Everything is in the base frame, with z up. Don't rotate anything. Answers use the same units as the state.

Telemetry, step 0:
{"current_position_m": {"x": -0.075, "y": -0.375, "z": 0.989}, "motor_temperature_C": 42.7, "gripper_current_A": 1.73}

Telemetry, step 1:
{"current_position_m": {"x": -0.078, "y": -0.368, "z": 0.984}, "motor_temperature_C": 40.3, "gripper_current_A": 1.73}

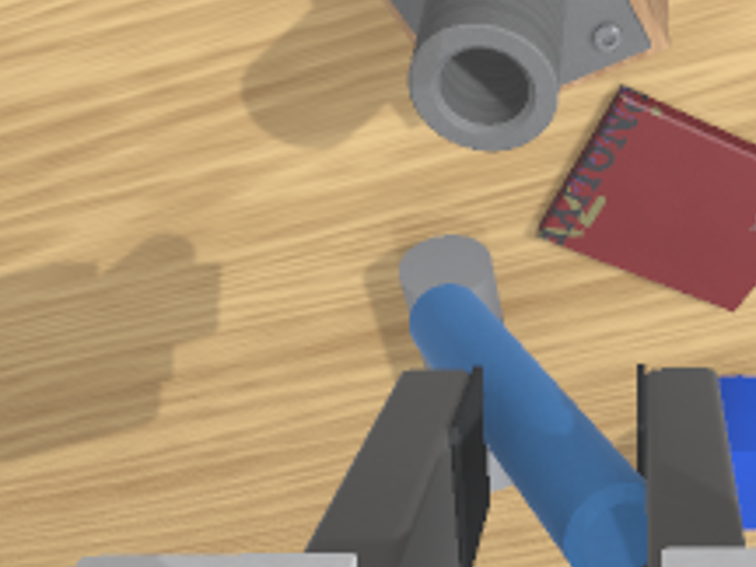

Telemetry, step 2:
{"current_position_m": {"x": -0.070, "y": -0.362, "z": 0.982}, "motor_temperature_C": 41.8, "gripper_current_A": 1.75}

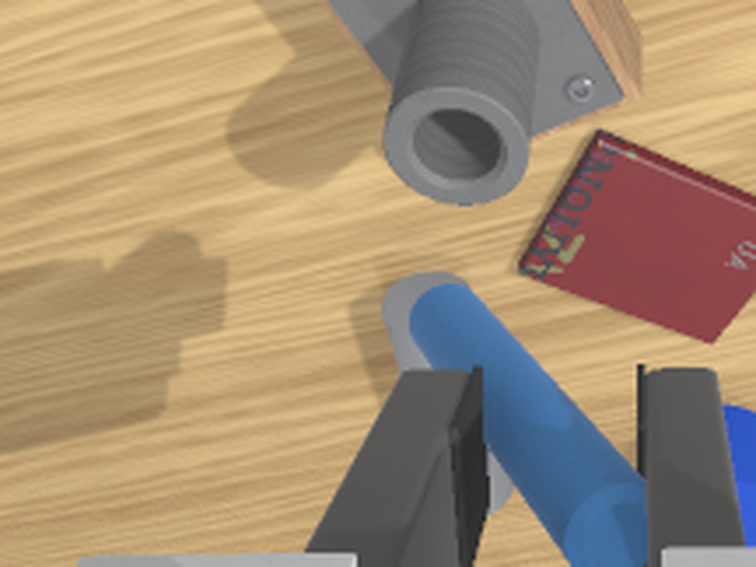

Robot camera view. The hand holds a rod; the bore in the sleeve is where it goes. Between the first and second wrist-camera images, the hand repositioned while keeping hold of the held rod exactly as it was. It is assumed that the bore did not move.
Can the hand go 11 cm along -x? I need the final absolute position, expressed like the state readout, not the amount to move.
{"x": -0.180, "y": -0.362, "z": 0.982}
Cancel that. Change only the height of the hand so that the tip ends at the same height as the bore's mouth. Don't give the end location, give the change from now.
{"x": 0.000, "y": 0.000, "z": -0.036}
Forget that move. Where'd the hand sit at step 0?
{"x": -0.075, "y": -0.375, "z": 0.989}
